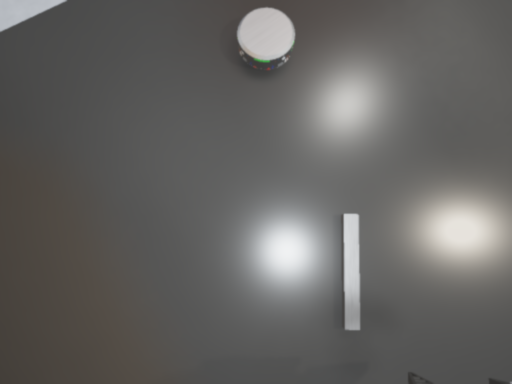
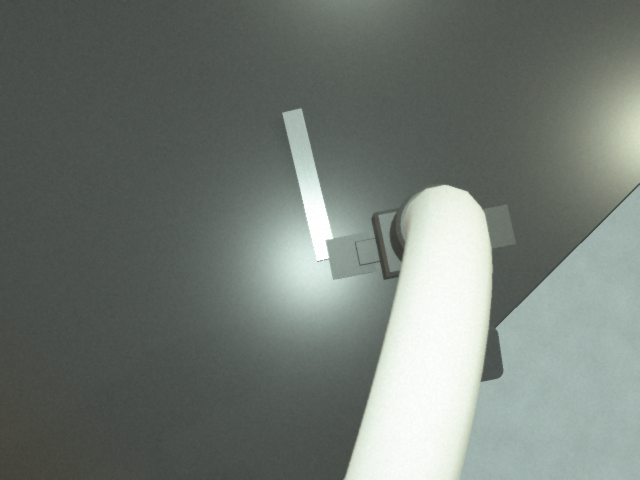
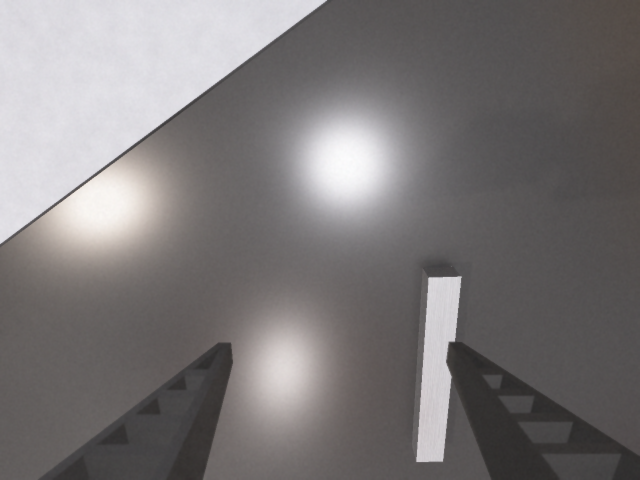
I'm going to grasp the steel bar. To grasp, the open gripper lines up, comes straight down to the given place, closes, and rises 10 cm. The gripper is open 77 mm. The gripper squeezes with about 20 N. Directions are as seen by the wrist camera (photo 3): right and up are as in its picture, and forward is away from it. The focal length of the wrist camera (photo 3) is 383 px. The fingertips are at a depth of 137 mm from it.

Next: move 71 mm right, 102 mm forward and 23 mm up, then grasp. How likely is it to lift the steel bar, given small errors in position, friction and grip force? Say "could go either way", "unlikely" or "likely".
could go either way
